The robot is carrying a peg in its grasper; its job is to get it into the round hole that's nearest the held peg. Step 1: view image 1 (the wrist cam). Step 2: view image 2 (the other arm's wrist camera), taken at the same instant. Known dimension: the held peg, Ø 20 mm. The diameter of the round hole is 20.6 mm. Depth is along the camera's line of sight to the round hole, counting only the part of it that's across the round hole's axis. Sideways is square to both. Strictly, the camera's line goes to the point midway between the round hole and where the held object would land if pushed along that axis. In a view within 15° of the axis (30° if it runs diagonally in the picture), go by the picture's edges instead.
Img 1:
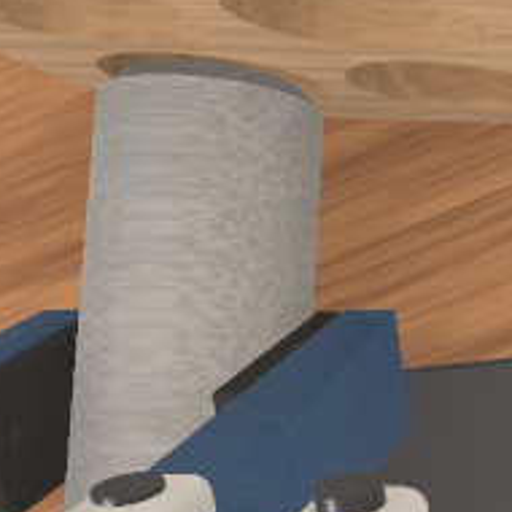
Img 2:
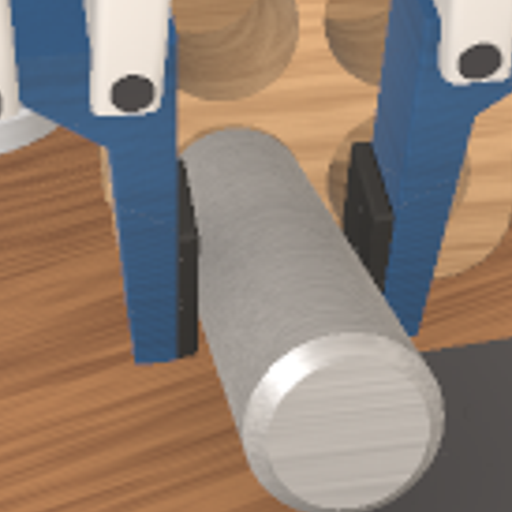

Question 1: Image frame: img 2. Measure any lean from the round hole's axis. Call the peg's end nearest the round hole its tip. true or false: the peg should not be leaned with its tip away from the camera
true
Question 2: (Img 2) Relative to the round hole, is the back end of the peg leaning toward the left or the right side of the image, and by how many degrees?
Toward the right side, 3 degrees
